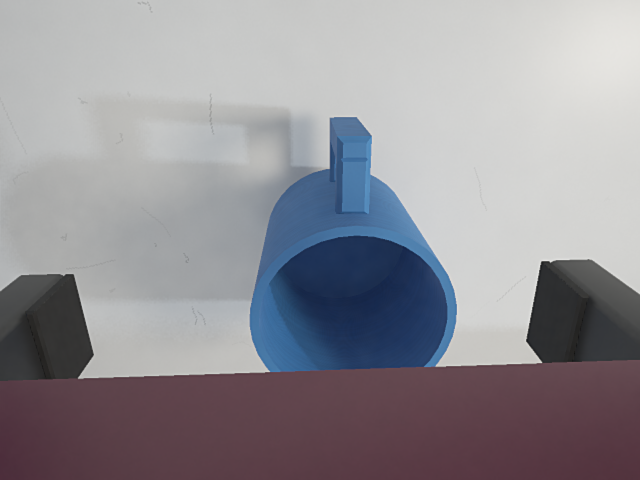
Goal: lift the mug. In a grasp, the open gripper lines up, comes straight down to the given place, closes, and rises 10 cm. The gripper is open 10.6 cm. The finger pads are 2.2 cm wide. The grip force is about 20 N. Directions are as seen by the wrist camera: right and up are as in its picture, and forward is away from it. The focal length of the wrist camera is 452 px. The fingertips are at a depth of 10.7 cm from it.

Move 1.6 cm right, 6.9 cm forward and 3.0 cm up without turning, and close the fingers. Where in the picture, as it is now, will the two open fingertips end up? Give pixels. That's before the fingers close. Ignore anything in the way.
[219, 208] and [490, 201]

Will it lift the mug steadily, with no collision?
Yes.
